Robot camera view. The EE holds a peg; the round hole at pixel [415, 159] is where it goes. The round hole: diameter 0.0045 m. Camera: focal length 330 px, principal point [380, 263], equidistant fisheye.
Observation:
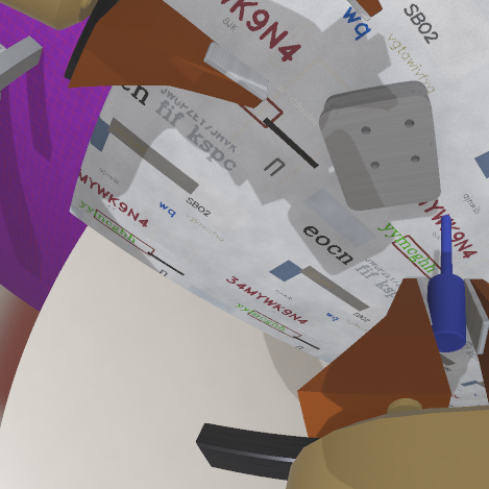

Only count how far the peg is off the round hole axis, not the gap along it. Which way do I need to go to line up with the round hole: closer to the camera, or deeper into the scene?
Closer to the camera.
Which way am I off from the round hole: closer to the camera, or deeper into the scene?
Deeper into the scene.
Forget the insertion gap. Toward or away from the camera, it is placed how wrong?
Too far away from the camera
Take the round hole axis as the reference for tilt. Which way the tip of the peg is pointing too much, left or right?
It points too much to the right.
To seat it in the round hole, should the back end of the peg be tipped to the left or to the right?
right
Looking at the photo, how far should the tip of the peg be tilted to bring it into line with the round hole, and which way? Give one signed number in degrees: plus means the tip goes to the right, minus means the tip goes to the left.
-6°
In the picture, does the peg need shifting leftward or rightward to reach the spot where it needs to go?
It needs shifting leftward.
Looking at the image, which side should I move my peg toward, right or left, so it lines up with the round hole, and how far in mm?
Left, 10 mm
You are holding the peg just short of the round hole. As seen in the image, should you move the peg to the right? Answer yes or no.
No
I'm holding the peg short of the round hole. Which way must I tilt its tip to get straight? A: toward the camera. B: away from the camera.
A
